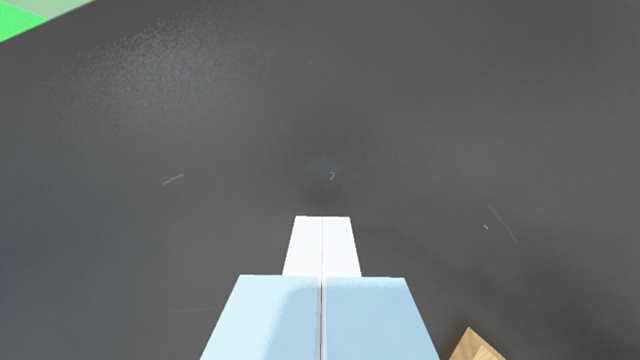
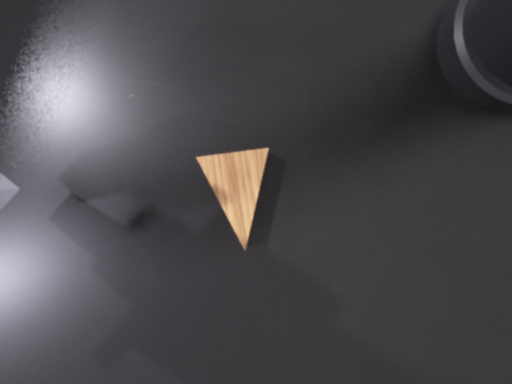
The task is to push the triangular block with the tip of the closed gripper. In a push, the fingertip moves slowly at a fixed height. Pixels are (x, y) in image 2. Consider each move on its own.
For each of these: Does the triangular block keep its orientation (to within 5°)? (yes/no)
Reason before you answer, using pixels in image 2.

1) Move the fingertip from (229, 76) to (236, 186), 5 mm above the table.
Center of mass: (237, 185)
The line of the push goes through the center of mass.
That leaves almost no lever to turn it.
Answer: yes

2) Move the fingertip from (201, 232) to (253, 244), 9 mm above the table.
Center of mass: (237, 185)
Looking along the push, its line passes 33 mm right of the center of mass.
Pushing on the right turns it counterclockwise.
Answer: no

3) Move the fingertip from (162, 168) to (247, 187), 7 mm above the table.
Center of mass: (237, 185)
The line of the push goes through the center of mass.
The fingertip meets that side 41° from head-on, so it slides along it, and the force ends up left of the center of mass.
That turns it clockwise.
Answer: no

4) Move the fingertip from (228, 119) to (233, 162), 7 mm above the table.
Center of mass: (237, 185)
The line of the push goes through the center of mass.
That leaves almost no lever to turn it.
Answer: yes
